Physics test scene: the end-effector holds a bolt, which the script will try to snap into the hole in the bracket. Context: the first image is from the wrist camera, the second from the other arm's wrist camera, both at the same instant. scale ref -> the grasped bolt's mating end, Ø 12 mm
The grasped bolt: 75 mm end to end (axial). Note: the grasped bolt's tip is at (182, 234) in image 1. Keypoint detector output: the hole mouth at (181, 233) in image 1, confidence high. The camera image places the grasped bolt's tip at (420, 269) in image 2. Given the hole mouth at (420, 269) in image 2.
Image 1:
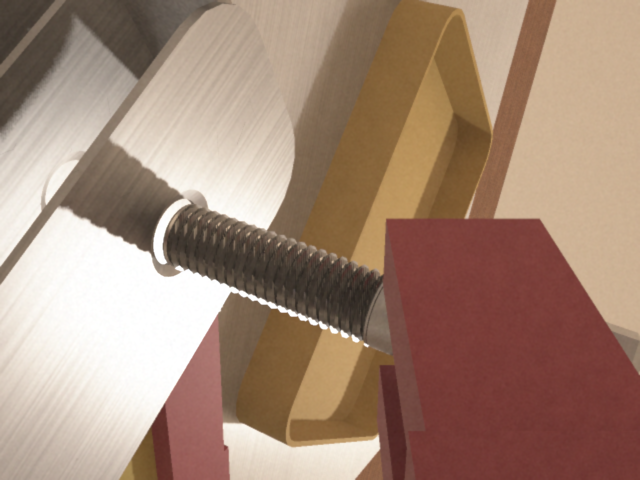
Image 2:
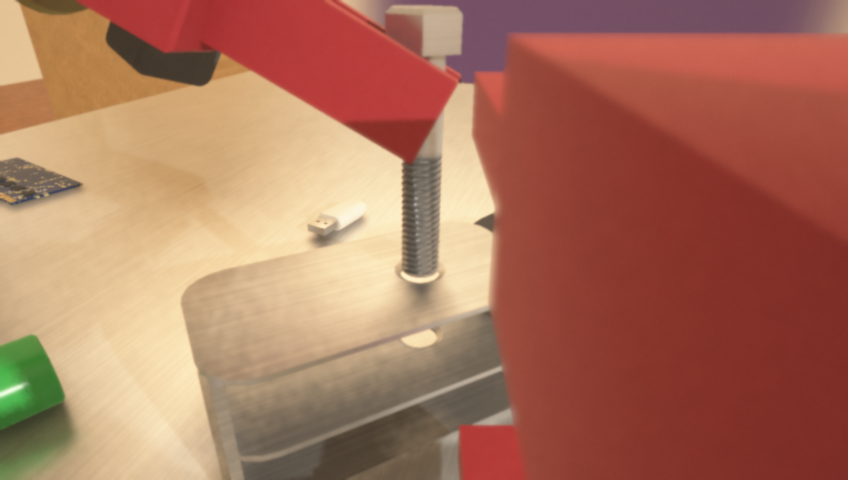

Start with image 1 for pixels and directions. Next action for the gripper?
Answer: It's lined up and straight, so guide it straight in.
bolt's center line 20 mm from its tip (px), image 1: (279, 271)
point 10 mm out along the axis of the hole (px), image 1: (228, 252)
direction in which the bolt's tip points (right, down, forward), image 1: [-0.87, -0.31, 0.37]
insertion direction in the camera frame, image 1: [-0.87, -0.31, 0.37]
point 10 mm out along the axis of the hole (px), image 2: (420, 241)
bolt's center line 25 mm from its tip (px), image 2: (421, 195)
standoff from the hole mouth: 0.2 mm
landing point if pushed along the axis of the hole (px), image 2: (420, 269)
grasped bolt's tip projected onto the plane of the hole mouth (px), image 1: (181, 234)
